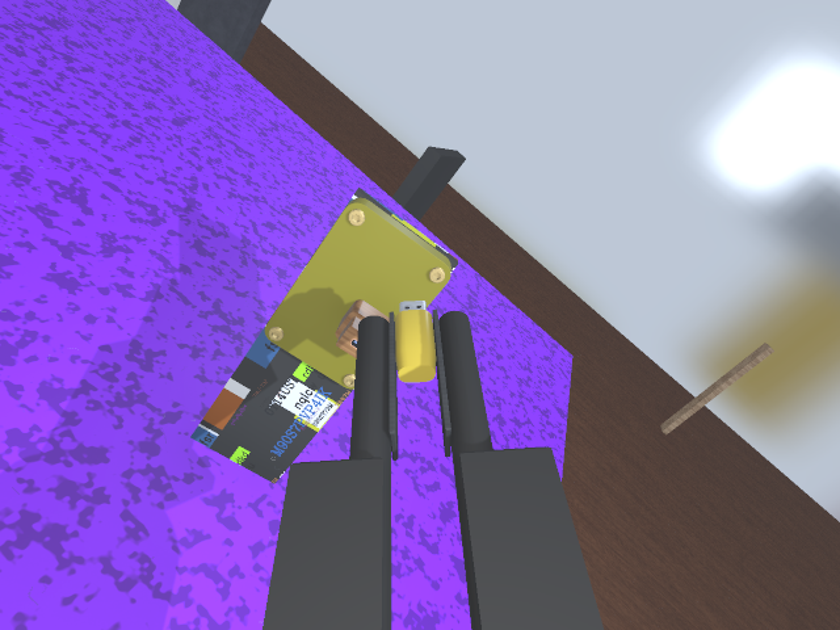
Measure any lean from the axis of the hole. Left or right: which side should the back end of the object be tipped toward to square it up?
Left
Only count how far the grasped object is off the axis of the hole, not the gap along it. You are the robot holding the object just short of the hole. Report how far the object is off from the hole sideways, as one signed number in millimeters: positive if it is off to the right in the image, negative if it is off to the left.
+13 mm
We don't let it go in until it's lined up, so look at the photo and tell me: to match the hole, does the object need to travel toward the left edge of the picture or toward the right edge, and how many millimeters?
Toward the left edge, 13 mm
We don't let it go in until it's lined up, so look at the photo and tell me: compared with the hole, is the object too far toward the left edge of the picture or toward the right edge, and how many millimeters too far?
Toward the right edge, 13 mm
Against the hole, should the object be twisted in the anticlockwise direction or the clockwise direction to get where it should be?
clockwise
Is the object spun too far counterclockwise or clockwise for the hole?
Counterclockwise
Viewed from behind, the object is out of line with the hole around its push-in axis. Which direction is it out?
Counterclockwise
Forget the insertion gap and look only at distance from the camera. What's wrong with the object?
Too close to the camera.
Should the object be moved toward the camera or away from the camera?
away from the camera
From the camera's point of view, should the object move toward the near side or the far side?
Toward the far side.
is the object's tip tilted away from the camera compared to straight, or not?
no
